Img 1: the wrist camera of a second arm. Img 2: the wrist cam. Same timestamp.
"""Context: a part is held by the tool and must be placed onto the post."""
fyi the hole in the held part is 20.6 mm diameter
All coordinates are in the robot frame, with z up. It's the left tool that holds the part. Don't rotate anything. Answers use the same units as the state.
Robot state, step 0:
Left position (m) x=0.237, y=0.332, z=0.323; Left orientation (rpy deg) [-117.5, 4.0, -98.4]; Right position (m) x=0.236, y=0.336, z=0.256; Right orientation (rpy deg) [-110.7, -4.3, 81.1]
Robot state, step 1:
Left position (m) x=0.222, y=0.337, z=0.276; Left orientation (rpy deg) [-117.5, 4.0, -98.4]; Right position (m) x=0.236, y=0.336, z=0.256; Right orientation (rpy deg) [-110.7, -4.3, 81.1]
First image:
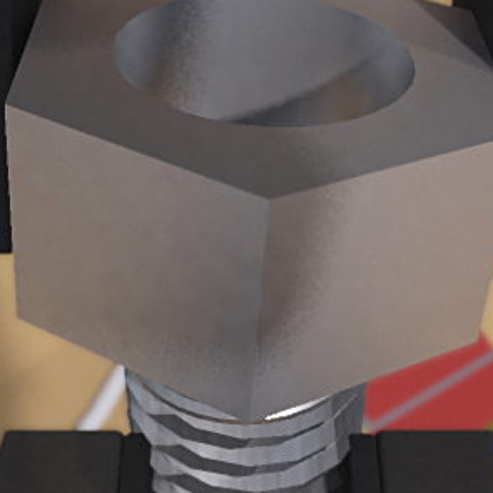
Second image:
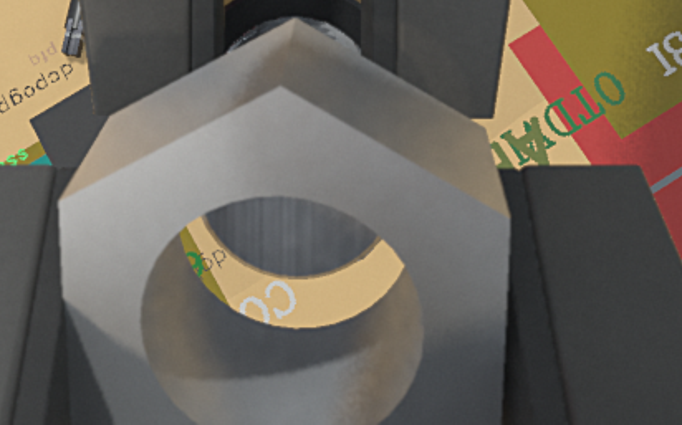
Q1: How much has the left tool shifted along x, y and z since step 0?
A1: x=-0.015, y=0.005, z=-0.047
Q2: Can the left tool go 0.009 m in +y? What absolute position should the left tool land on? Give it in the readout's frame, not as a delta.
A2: x=0.222, y=0.346, z=0.276
